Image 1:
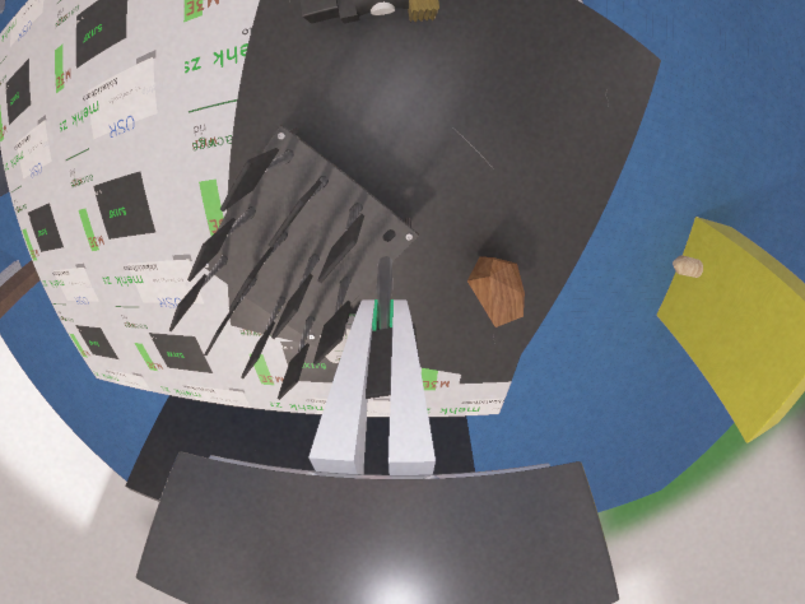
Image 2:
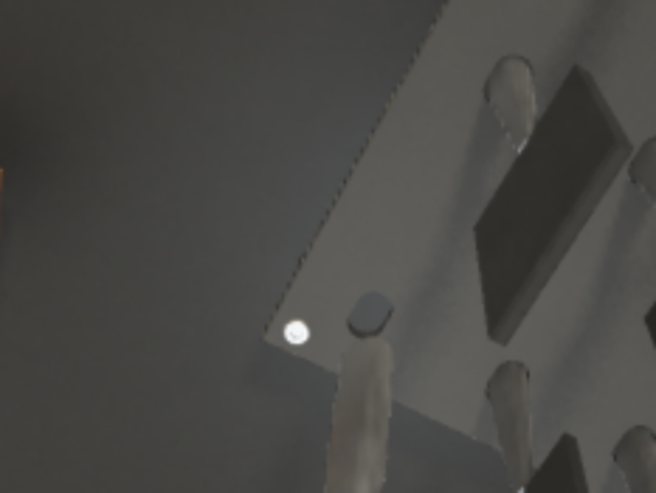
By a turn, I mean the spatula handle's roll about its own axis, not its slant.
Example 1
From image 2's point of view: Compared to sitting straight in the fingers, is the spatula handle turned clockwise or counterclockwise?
counterclockwise

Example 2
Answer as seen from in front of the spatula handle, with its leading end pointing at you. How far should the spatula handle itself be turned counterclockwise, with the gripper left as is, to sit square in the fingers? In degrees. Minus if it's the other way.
12
